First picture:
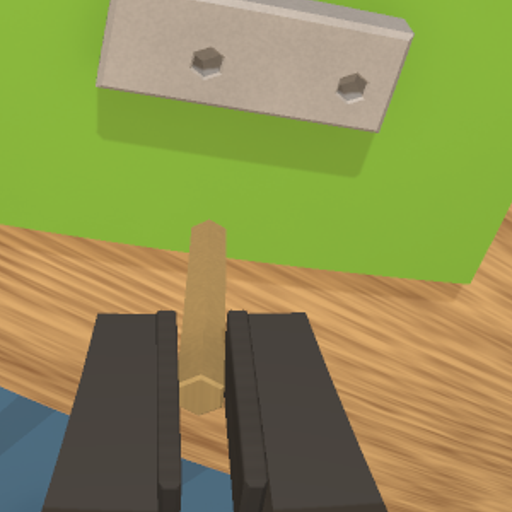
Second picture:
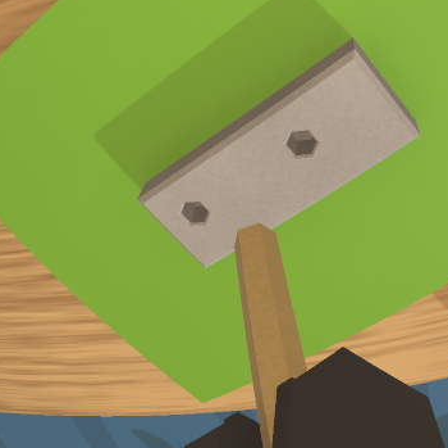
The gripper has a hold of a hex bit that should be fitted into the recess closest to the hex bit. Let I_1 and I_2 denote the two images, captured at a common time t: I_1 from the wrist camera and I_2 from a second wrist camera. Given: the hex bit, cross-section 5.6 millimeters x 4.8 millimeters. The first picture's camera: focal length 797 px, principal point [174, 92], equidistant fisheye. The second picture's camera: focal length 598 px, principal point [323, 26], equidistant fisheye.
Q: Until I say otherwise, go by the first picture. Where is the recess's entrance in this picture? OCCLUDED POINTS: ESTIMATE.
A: [207, 63]
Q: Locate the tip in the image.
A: [208, 235]
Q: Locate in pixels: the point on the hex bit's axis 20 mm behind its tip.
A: [204, 314]
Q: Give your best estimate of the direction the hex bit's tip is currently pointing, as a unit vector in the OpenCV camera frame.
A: [0.06, -0.30, 0.95]
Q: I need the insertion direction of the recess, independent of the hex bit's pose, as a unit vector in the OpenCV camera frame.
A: [-0.02, -0.48, 0.88]
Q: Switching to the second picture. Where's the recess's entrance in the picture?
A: [301, 144]
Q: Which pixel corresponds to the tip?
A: [254, 238]
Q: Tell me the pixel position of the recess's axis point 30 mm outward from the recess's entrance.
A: [293, 238]
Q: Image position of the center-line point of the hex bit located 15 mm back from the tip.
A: [270, 325]
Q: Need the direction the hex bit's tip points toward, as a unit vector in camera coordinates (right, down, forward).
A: [-0.20, -0.34, 0.92]
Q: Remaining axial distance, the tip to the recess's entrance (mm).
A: 38.7 mm
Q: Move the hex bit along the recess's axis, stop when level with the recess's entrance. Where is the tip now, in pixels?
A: [277, 113]
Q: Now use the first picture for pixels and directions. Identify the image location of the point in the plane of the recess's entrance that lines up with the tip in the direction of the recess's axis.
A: [196, 100]
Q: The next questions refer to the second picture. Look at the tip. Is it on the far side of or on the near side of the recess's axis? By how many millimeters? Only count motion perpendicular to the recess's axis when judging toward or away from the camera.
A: near side, 5.7 mm
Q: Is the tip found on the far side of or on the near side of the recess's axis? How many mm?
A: near side, 5.7 mm
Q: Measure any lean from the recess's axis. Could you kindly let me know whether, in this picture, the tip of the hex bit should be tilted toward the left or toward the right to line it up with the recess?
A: The tip should be tilted toward the right.
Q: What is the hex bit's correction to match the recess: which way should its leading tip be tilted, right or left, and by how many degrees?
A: Right, 12 degrees
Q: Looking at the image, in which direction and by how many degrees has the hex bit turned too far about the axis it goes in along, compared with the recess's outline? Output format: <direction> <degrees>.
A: counterclockwise 10
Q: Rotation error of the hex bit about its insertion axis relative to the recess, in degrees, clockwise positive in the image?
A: -10
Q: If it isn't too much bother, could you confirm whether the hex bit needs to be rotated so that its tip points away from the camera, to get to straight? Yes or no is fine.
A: Yes
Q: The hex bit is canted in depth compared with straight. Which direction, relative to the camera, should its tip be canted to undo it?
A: Away from the camera
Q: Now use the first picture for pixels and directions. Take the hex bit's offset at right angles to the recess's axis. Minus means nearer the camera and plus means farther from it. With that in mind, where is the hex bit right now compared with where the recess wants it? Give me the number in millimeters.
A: +7.2 mm
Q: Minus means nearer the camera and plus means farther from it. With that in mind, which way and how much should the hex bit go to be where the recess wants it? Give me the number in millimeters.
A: -7.2 mm
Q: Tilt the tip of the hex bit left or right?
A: Left
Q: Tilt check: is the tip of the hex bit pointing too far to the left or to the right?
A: right
